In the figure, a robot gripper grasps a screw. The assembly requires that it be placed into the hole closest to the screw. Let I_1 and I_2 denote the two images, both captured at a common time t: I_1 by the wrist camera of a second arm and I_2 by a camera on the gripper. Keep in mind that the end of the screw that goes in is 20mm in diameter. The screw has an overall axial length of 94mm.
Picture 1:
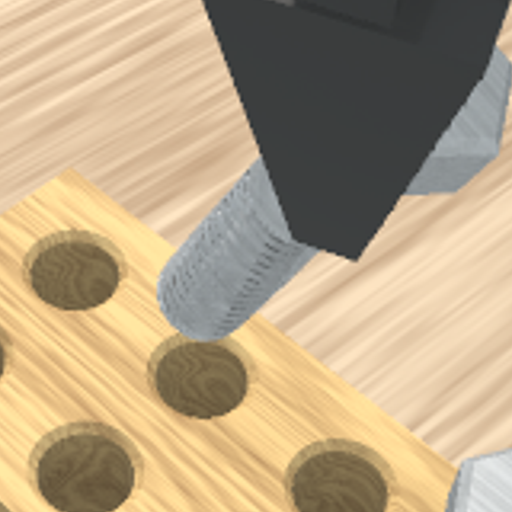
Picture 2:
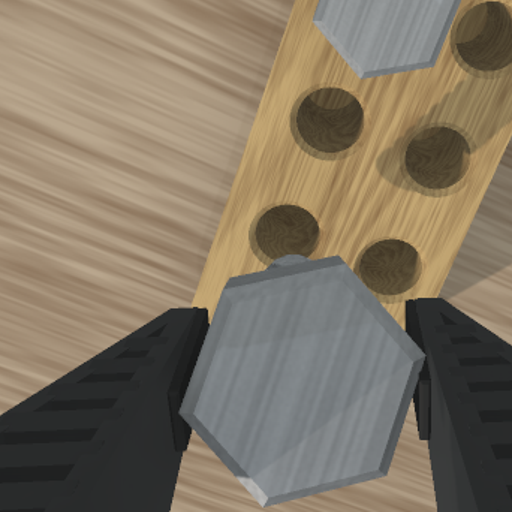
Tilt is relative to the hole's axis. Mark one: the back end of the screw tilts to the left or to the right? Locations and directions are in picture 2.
right

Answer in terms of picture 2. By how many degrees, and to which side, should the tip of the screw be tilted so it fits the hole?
2° to the right

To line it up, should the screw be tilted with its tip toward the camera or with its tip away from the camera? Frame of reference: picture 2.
Tilt it 22° with its tip toward the camera.

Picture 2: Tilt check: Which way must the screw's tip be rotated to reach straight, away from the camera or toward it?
The tip must be rotated 22° toward the camera.

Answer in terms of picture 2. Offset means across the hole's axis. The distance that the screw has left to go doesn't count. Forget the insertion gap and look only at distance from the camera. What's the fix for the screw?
Move it toward the camera.

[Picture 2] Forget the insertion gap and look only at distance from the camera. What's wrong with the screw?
Too far from the camera.

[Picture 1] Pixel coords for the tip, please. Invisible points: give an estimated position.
x=199, y=298

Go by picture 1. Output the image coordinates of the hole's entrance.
x=202, y=374

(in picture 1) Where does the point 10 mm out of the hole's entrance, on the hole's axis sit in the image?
x=206, y=347

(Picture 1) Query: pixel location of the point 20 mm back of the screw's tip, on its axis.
x=238, y=257

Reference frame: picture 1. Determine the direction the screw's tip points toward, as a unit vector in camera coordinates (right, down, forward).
[-0.35, 0.41, 0.84]

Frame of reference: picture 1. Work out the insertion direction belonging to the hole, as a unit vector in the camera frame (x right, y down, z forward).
[-0.05, 0.64, 0.77]

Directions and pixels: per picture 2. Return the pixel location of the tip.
x=293, y=289

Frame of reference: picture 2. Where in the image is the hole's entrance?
x=287, y=236

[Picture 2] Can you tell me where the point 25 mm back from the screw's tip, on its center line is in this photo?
x=295, y=304

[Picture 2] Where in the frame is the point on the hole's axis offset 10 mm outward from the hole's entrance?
x=285, y=251

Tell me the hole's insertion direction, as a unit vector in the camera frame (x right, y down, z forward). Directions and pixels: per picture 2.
[-0.04, -0.31, 0.95]

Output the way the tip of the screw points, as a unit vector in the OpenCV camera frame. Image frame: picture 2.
[-0.13, 0.05, 0.99]

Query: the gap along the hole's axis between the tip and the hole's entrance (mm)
31

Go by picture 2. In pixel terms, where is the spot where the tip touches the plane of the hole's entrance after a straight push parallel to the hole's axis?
x=299, y=241

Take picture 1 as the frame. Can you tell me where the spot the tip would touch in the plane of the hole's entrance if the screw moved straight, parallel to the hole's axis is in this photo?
x=189, y=384
